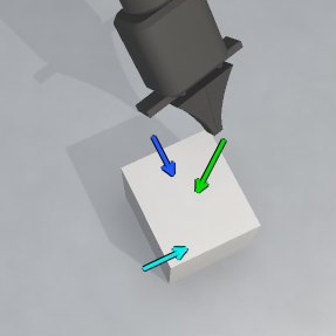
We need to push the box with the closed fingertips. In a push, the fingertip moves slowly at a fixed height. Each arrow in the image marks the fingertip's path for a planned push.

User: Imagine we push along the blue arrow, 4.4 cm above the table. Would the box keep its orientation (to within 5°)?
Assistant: Yes
